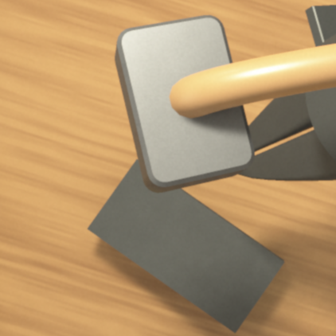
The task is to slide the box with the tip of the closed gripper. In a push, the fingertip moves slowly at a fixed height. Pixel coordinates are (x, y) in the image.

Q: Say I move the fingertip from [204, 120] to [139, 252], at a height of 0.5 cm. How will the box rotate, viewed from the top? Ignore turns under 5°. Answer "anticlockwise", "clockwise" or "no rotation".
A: anticlockwise
